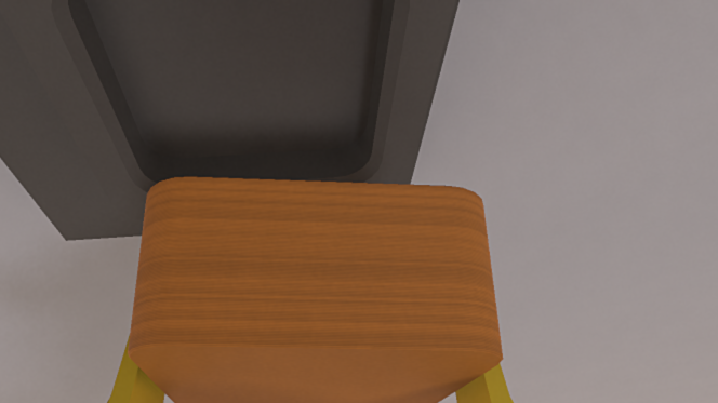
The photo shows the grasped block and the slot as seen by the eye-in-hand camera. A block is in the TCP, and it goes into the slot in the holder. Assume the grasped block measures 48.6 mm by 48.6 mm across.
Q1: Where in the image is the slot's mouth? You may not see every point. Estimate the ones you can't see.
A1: (247, 105)
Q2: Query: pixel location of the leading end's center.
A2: (309, 258)
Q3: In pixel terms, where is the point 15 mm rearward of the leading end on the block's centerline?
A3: (309, 340)
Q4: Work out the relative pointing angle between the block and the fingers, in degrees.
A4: 16
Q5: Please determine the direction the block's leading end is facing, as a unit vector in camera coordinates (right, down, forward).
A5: [0.00, -0.94, 0.34]
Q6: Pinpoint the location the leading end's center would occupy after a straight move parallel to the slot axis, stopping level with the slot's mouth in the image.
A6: (299, 137)
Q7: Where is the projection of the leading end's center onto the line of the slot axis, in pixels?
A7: (252, 234)
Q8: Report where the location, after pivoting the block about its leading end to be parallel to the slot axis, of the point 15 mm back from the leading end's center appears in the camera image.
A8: (316, 337)
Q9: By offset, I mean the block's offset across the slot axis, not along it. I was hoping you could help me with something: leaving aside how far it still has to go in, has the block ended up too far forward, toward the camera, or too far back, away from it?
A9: back
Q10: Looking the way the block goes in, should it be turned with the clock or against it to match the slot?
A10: Against it
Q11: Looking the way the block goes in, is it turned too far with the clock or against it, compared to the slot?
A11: With it
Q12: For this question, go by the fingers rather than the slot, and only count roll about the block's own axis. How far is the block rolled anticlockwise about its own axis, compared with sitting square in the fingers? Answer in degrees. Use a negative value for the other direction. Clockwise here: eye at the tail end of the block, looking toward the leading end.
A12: -3
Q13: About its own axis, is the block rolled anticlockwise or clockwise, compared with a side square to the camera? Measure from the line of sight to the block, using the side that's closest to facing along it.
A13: clockwise
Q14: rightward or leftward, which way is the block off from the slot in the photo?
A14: rightward
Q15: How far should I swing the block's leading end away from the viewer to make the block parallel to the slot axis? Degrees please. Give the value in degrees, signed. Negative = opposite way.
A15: 4
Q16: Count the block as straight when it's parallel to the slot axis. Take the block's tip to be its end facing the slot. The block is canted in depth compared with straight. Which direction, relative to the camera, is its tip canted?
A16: Toward the camera
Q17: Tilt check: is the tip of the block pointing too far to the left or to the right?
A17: right
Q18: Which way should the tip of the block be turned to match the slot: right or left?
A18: Left
